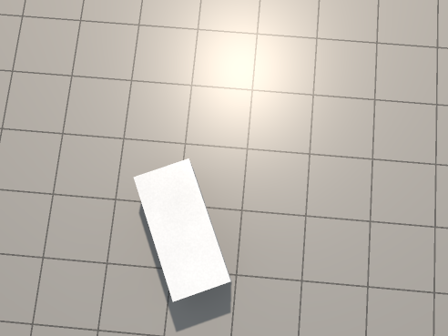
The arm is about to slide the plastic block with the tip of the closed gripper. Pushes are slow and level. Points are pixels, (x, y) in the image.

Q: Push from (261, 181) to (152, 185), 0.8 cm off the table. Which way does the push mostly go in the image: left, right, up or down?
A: left

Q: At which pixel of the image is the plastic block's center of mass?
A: (184, 230)

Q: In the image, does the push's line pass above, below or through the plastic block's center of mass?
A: Above it

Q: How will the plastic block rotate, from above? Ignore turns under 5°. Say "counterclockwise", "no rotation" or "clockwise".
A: counterclockwise
